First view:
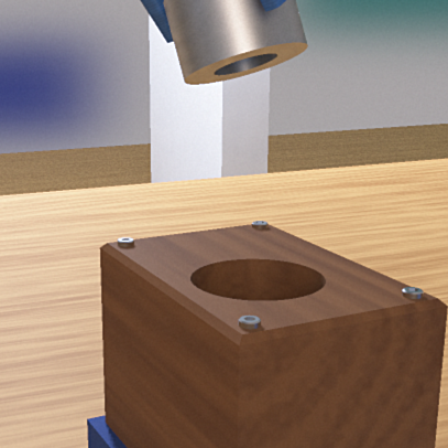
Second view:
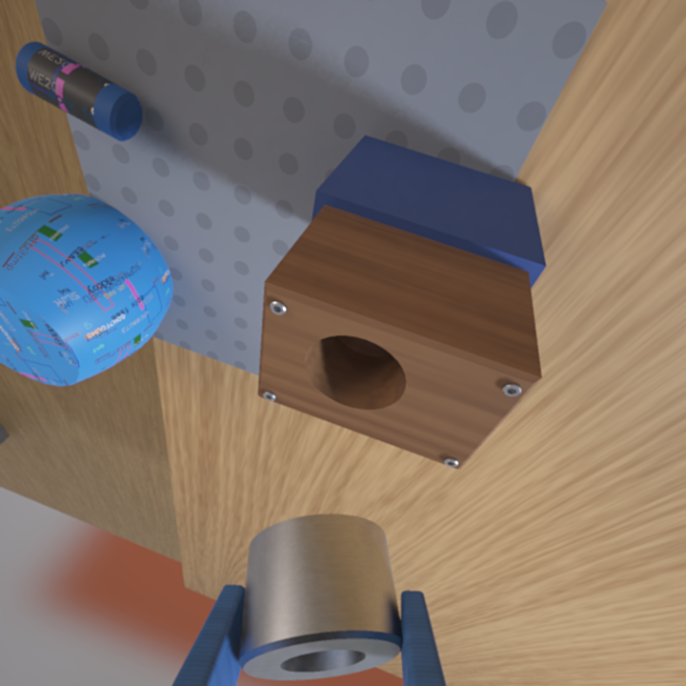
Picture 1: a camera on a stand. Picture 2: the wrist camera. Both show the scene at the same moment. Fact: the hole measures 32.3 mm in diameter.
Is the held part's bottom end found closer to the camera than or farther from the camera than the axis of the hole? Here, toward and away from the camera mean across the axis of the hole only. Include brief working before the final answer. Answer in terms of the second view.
The second view: leading end at (318, 546), hole at (354, 375)
The first view: leading end at (245, 64), hole at (257, 278)
Let g be the gap along the axis, d the offset away from the second view's camera, and s the offset to the right in the second view
s ≈ 5.4 mm
In the second view it looks 36.7 mm out along the axis: 0.76 g + 0.65 d - 0.02 s = 36.7
In the first view it looks -3.9 mm across the axis (right is positive): 0.85 d - 0.53 s = -3.9
Solving: g = 49.5 mm, d = -1.2 mm
=> closer
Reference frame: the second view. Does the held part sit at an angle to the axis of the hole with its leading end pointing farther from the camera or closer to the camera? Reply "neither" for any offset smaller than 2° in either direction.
farther
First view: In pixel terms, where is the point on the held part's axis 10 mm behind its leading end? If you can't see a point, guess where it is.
(234, 21)
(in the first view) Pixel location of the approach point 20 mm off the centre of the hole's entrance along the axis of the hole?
(259, 196)
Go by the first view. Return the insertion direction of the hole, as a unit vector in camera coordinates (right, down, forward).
[0.01, 0.96, 0.30]
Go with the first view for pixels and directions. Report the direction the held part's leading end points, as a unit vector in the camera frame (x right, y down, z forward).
[0.26, 0.97, 0.02]
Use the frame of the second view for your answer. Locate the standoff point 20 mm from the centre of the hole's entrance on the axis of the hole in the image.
(335, 428)
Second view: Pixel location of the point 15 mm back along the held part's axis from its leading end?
(322, 632)
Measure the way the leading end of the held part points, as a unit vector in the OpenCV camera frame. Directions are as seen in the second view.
[-0.10, -0.64, 0.76]
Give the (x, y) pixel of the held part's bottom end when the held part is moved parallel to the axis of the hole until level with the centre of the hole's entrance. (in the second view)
(371, 378)
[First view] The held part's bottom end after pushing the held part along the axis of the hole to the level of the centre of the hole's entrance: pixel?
(241, 273)
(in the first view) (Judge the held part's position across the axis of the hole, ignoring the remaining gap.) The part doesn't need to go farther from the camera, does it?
No, it doesn't.
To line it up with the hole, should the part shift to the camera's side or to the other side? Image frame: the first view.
the camera's side
